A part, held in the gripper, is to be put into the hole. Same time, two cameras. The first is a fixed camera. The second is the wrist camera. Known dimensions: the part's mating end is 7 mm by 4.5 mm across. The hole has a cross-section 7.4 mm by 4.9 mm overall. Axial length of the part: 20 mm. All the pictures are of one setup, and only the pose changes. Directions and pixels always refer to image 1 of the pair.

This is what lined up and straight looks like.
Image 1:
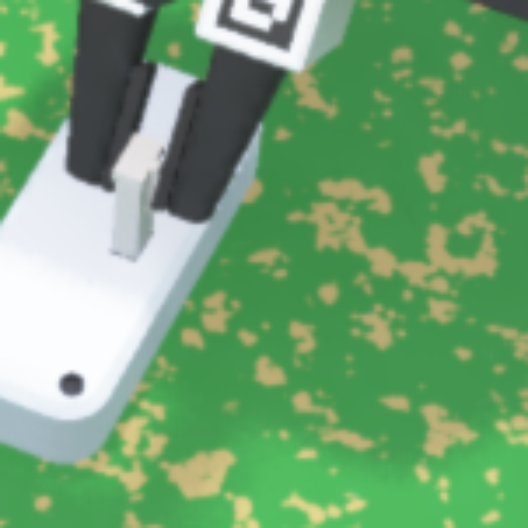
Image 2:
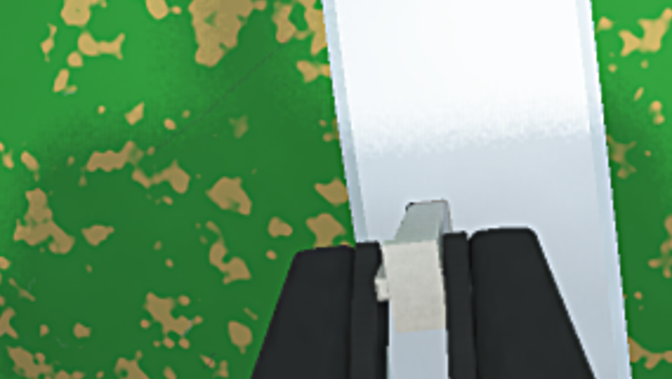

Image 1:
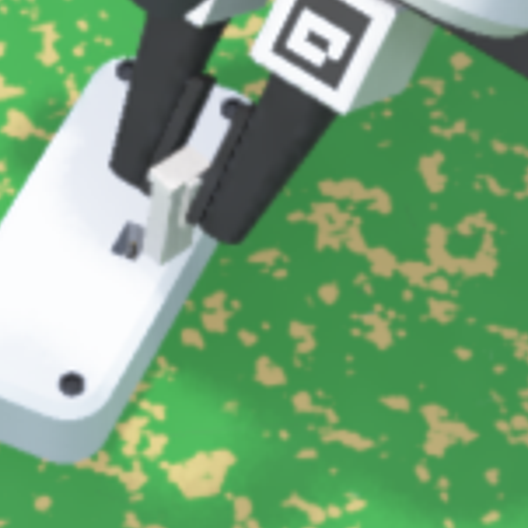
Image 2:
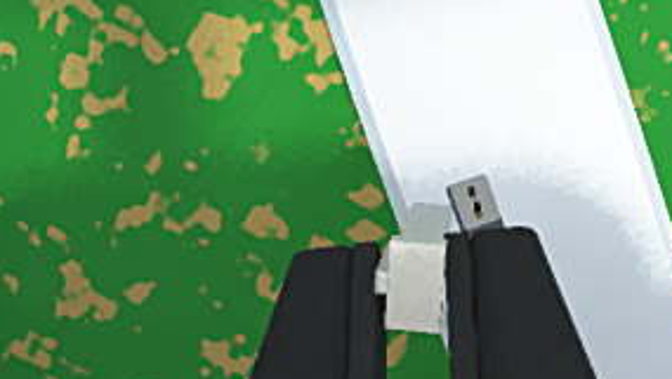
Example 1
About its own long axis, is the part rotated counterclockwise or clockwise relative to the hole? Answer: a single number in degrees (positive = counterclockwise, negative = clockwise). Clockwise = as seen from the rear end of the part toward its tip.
-24.1
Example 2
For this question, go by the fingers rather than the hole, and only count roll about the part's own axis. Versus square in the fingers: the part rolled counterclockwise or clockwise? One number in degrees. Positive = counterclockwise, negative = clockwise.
-12.3
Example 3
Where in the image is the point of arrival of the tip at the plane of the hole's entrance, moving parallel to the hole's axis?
(166, 250)
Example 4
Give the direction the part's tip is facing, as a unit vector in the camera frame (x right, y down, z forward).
[-0.04, 0.47, 0.88]

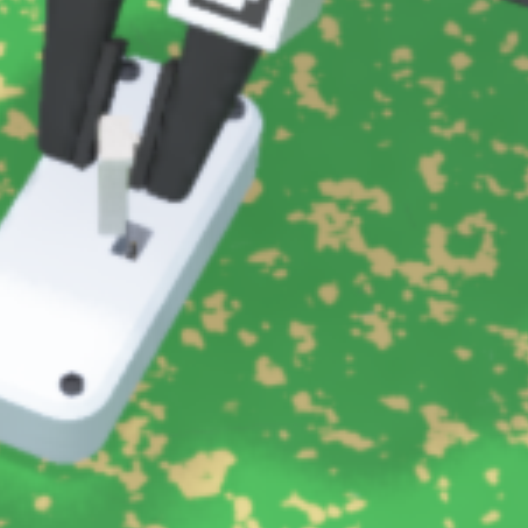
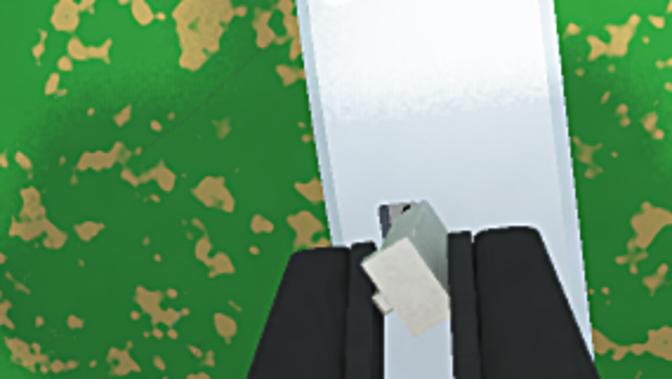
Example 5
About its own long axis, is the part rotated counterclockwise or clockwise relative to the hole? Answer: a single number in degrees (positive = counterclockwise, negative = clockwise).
26.0
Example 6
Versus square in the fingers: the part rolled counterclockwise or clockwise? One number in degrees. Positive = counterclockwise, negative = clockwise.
26.0
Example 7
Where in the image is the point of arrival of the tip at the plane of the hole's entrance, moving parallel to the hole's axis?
(110, 238)
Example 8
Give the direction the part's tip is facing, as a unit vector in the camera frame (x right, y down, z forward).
[0.03, 0.46, 0.89]
